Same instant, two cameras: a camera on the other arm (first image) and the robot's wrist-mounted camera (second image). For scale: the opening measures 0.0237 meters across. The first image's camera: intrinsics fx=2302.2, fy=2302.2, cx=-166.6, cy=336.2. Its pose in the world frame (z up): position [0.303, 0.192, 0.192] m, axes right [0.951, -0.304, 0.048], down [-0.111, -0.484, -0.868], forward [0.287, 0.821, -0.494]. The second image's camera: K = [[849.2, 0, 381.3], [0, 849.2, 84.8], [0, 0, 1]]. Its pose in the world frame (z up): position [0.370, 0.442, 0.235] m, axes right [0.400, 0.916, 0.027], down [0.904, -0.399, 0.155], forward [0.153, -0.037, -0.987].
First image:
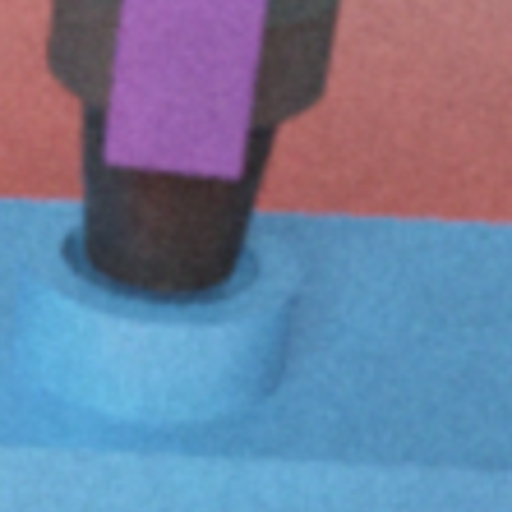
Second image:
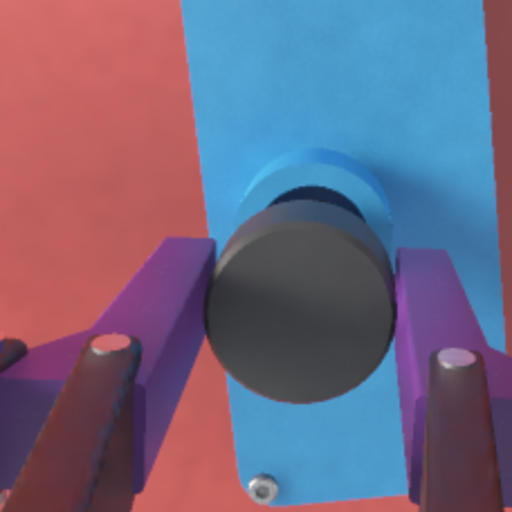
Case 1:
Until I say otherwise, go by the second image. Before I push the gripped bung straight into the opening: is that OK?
Yes. It's lined up and straight, so slide it straight in.
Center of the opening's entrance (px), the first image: [160, 257]
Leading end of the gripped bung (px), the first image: [160, 256]
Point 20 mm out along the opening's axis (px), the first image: [180, 103]
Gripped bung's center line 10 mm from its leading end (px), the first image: [170, 180]
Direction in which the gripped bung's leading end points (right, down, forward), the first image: [-0.05, 0.87, 0.49]
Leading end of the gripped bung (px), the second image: [312, 241]
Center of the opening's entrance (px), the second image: [312, 241]
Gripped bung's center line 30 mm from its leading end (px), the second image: [302, 300]
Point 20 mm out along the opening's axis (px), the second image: [306, 277]
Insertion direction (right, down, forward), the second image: [-0.03, -0.16, 0.99]
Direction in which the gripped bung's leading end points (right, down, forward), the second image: [-0.03, -0.16, 0.99]
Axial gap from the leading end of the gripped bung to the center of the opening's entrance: 0.2 mm
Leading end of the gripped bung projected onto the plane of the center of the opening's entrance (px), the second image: [312, 241]
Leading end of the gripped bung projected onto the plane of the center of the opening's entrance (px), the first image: [160, 257]
